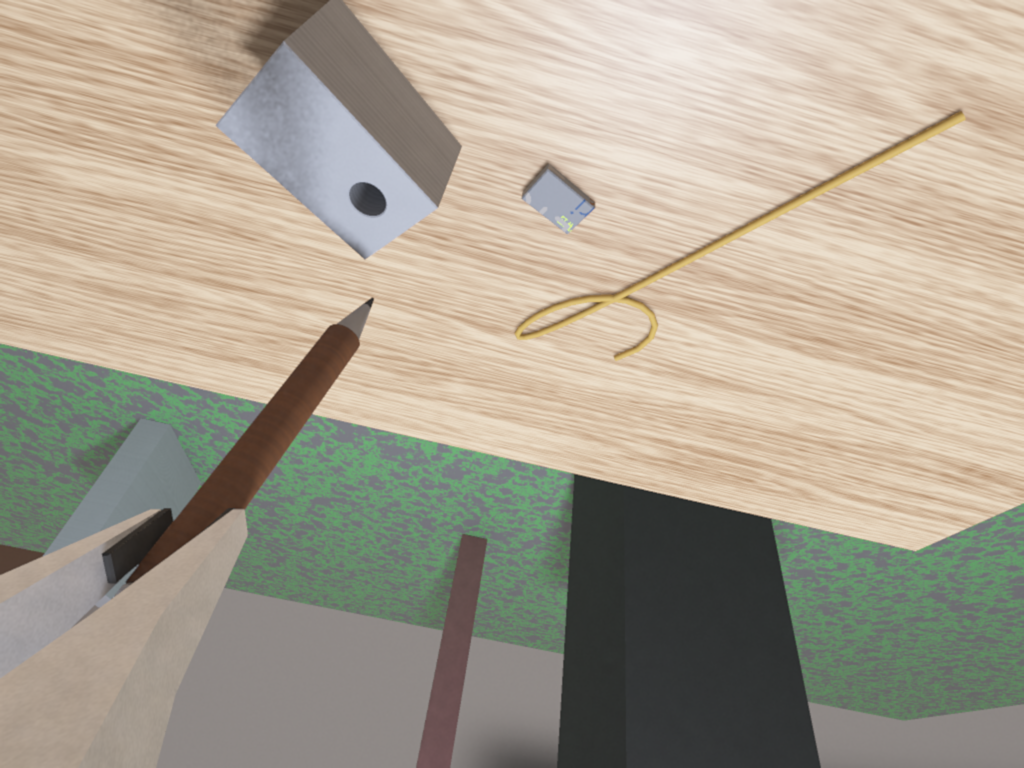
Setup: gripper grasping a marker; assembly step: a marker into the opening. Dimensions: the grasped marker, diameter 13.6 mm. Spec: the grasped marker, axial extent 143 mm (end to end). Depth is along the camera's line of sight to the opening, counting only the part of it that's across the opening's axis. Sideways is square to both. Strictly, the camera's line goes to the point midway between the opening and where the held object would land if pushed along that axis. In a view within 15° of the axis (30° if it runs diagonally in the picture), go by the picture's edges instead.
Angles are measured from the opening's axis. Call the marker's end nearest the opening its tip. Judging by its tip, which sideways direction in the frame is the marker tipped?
Right

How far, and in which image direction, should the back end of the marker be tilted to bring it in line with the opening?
9° to the right

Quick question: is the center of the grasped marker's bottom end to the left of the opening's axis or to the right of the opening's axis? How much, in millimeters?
right, 18.2 mm

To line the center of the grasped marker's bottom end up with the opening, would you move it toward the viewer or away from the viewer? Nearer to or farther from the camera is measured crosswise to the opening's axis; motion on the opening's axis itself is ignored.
toward

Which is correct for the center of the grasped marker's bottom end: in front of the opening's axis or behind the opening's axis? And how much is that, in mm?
behind, 31.6 mm

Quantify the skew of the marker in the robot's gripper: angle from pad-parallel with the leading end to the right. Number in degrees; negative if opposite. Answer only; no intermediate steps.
15
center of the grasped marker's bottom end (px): (372, 298)
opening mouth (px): (367, 200)
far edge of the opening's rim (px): (361, 213)
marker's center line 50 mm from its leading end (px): (311, 381)
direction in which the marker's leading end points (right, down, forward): [0.26, -0.69, 0.67]
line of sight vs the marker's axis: 47°
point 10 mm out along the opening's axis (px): (359, 214)
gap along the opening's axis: 15.1 mm
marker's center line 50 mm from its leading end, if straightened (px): (331, 390)
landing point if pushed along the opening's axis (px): (383, 275)
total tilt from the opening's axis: 9°
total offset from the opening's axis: 36.4 mm
